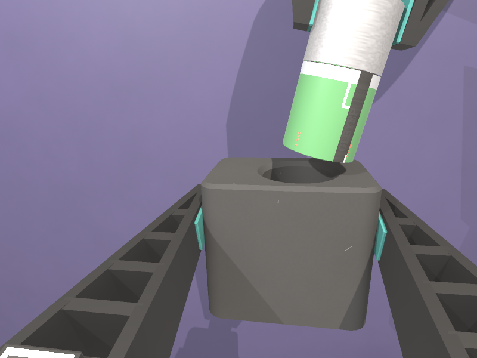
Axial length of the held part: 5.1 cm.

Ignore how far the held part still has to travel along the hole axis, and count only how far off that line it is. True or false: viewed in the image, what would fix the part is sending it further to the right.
False
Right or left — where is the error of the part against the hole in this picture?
Right
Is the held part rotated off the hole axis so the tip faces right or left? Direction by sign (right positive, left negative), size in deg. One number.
-13
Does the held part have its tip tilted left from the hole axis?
Yes
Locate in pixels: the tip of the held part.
[316, 151]
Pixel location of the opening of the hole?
[297, 170]
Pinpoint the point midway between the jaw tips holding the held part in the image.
[349, 36]
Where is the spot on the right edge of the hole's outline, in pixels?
[334, 171]
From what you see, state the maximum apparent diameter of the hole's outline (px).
72
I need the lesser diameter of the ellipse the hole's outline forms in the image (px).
20
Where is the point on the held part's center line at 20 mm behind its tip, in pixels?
[333, 96]
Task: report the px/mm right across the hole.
2.7
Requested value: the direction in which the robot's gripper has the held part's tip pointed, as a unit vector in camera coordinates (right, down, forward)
[-0.20, 0.93, 0.32]
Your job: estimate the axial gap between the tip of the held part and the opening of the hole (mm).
7.2
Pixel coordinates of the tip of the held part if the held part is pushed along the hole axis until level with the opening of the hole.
[315, 170]
